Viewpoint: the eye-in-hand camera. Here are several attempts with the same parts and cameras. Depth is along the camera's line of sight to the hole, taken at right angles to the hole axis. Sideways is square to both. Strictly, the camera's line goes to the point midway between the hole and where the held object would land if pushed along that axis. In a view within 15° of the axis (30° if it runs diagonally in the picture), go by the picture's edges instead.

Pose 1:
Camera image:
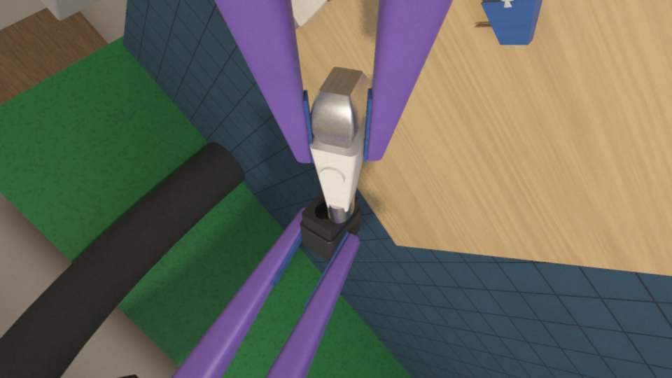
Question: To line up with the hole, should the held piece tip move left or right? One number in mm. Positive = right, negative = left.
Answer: -5.0
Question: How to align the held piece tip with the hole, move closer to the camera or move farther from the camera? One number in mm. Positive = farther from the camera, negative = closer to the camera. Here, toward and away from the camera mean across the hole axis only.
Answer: 3.3
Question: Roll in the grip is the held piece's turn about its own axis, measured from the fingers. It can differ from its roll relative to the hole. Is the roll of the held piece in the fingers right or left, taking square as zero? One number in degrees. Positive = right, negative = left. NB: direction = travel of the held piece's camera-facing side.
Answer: -19
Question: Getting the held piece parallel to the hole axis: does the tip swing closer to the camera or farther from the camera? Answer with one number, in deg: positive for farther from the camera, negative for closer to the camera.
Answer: 4
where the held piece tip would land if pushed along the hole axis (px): (341, 210)

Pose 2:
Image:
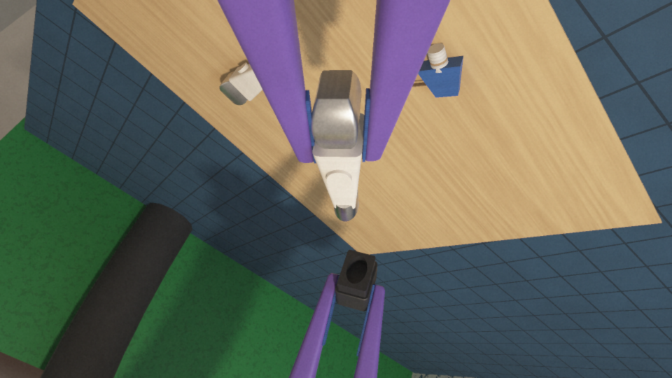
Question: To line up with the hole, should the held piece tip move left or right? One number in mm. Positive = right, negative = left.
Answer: 4.7
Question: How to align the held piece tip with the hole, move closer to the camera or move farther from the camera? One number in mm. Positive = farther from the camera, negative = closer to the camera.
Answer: 0.1
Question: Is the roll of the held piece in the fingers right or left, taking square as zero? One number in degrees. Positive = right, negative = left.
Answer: -7
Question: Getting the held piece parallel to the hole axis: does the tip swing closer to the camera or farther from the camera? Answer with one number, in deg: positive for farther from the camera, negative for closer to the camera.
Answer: 3
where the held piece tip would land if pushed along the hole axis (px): (348, 270)

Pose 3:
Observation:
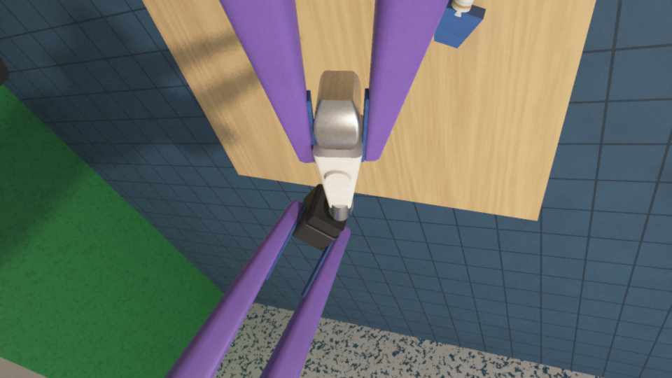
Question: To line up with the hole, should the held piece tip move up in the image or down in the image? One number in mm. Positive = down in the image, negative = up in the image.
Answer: -2.6
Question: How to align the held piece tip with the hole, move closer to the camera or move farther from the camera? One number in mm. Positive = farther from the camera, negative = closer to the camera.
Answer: 5.5
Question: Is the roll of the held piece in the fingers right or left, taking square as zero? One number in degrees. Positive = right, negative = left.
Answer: -4
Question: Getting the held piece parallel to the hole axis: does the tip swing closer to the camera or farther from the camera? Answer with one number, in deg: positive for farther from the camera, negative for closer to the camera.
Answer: -11
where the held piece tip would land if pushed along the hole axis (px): (331, 214)

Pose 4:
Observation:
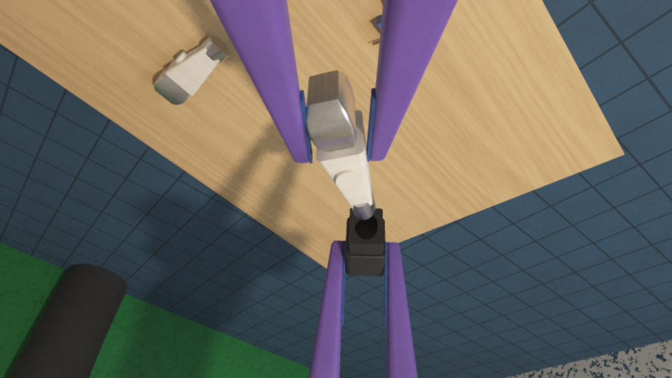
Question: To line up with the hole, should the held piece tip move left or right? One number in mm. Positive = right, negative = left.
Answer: 1.1
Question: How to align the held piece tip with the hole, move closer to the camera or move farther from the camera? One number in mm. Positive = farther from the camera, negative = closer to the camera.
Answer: 2.4
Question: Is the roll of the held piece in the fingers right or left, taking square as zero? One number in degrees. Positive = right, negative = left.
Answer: -1
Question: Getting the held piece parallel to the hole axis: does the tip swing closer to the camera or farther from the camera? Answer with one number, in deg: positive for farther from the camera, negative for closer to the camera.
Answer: -5
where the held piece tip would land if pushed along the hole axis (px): (363, 229)

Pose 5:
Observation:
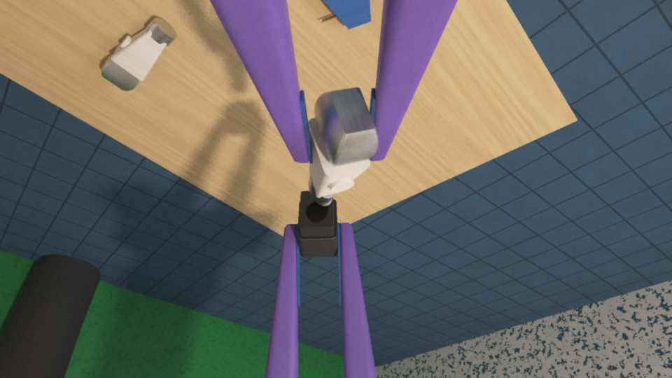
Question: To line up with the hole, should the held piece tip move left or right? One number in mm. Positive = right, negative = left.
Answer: -2.6
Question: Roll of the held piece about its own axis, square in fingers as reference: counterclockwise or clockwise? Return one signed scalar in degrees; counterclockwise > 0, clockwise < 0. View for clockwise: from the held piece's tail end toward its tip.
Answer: 17
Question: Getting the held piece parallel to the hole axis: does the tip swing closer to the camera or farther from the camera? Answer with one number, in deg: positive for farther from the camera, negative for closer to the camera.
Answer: -19
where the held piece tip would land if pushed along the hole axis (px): (322, 208)

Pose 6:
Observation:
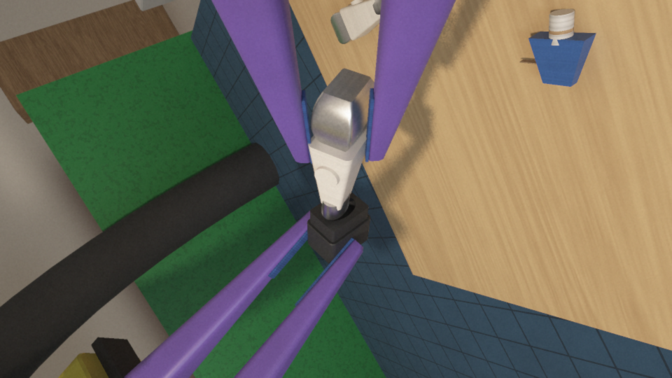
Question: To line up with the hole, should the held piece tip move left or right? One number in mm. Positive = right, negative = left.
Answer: 1.9
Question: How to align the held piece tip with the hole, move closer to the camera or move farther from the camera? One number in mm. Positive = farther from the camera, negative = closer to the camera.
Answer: 1.0
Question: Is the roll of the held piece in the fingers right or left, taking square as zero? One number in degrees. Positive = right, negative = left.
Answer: -27
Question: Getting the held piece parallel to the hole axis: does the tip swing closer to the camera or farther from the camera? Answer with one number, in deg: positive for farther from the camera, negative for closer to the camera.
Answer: -2
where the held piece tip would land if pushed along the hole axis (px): (335, 210)

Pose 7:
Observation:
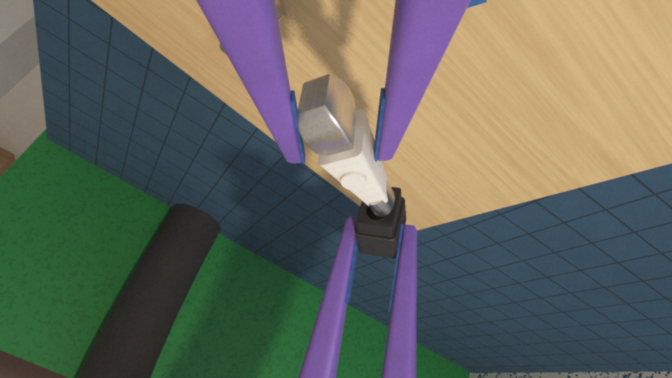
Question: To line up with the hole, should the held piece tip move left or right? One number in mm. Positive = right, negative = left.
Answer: -2.3
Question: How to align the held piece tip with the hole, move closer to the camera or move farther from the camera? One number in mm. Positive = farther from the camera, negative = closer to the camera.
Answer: 0.9
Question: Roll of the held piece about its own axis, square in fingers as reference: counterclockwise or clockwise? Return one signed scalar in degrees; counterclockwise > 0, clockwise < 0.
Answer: -7
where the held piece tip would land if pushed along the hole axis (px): (384, 205)

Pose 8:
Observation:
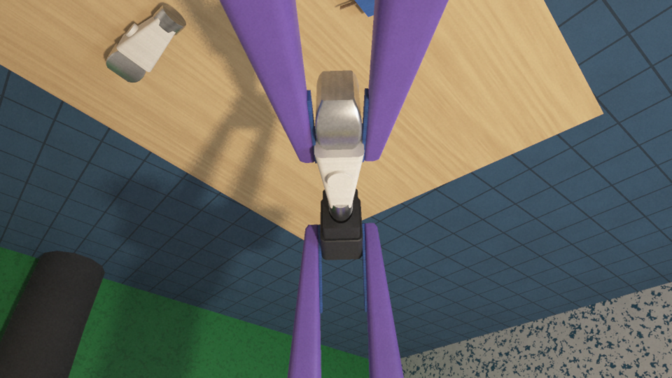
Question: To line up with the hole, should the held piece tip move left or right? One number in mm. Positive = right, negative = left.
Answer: 0.0
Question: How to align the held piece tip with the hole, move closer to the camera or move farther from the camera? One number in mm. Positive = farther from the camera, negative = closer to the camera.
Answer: 0.0
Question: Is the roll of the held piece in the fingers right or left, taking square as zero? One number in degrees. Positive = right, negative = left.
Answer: 0
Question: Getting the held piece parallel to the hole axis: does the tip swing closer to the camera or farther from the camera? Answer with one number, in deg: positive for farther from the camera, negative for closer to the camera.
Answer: 0
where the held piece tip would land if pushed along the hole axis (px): (340, 207)
